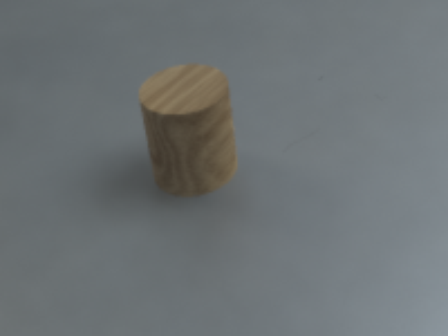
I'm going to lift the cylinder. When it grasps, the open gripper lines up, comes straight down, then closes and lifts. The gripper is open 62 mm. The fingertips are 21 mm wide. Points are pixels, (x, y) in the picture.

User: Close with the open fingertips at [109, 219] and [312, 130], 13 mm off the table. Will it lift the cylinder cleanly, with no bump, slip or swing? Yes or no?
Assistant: No
